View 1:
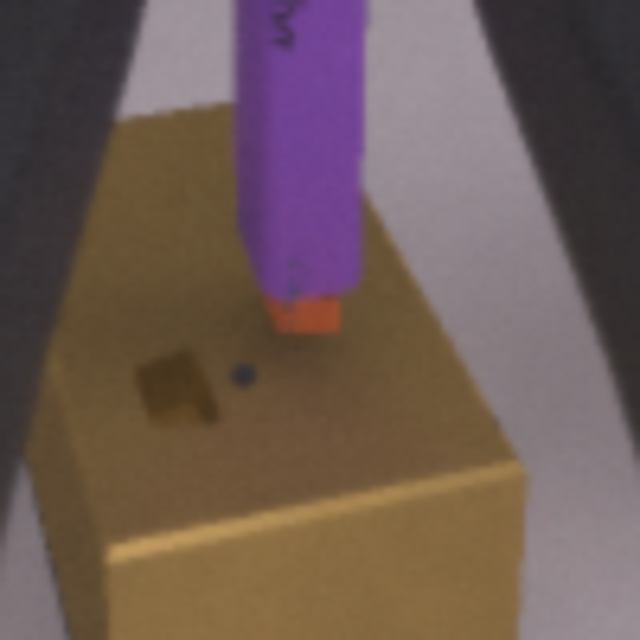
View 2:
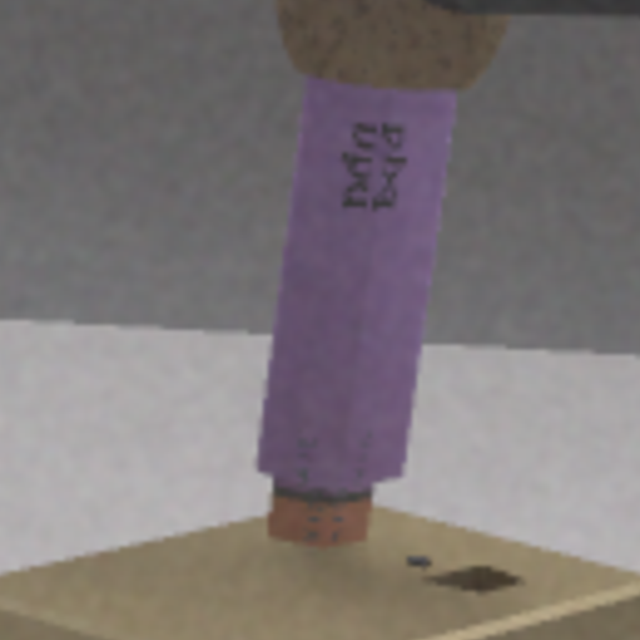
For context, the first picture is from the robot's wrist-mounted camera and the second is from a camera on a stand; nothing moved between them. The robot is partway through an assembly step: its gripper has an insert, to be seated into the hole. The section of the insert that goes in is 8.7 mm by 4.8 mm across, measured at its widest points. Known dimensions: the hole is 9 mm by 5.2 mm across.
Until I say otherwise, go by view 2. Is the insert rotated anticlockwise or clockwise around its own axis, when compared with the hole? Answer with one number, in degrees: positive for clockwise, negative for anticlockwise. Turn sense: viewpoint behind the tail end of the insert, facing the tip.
2

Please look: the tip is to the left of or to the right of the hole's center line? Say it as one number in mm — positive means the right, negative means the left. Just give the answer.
-12.3

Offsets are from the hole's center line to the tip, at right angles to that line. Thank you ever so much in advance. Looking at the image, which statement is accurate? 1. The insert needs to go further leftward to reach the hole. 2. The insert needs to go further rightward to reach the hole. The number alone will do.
2

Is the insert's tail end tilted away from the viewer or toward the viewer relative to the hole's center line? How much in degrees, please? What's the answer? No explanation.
away, 1 deg
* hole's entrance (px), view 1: (175, 391)
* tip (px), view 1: (296, 303)
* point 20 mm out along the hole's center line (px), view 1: (169, 163)
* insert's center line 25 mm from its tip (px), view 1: (298, 27)
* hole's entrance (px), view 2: (477, 579)
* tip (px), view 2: (320, 537)
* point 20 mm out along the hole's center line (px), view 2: (510, 328)
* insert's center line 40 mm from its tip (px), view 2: (389, 30)
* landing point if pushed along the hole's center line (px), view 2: (318, 557)
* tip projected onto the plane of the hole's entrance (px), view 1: (296, 319)
